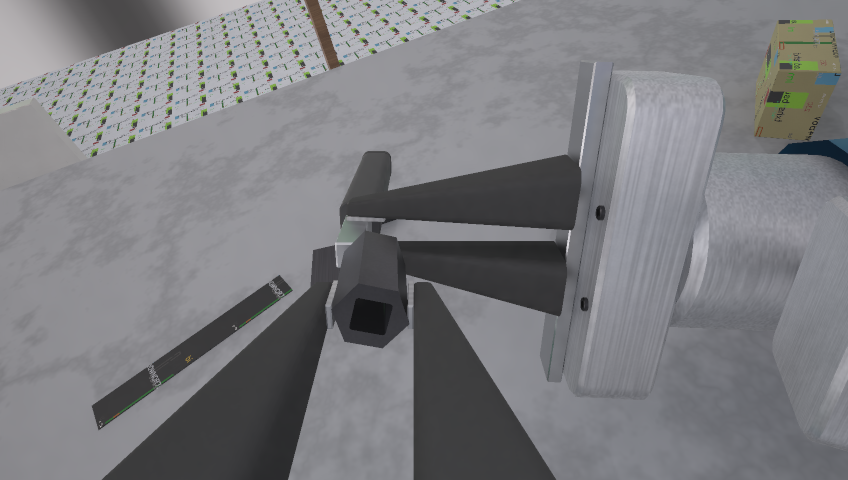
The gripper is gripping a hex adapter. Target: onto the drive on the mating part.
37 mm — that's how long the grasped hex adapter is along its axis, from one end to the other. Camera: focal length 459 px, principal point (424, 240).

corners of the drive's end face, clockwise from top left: (336, 245), (361, 245), (362, 267), (337, 266)
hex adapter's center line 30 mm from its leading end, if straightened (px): (366, 304)
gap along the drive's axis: 0.0006 m
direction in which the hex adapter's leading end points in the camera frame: [-0.07, -0.39, 0.92]
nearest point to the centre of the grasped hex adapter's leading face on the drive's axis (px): (349, 256)
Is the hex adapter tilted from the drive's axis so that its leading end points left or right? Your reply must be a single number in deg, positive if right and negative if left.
-3
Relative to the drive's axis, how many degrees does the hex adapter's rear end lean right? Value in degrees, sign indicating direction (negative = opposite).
3
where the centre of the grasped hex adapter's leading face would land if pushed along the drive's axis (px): (375, 257)
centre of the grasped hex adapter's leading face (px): (375, 257)
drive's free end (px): (349, 256)
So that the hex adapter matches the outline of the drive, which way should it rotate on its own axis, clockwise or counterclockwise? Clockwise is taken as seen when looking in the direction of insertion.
counterclockwise
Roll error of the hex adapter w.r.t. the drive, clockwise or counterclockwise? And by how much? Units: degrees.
clockwise, 14 deg
